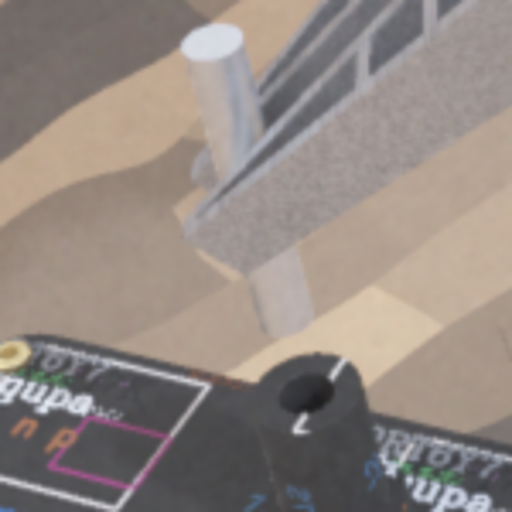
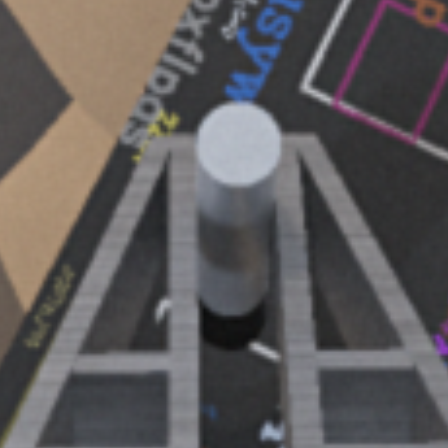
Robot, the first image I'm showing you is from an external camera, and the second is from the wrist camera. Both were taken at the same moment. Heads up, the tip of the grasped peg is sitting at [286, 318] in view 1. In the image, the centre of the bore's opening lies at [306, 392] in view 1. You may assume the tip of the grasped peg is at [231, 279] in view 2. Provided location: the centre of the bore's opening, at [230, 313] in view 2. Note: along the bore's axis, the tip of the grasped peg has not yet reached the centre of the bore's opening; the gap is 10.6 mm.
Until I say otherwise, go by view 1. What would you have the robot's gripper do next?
It's lined up and straight, so push it straight in.
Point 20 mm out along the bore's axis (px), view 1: [267, 248]
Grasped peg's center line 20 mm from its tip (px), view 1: [245, 164]
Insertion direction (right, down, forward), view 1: [0.06, 0.78, 0.62]
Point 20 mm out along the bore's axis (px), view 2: [232, 246]
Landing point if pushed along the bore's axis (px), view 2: [230, 313]
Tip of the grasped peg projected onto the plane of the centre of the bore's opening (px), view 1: [307, 392]

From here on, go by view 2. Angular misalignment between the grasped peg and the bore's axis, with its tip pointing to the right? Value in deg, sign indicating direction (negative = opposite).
-0.3

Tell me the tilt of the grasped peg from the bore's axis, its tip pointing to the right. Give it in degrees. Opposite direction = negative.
-0.3
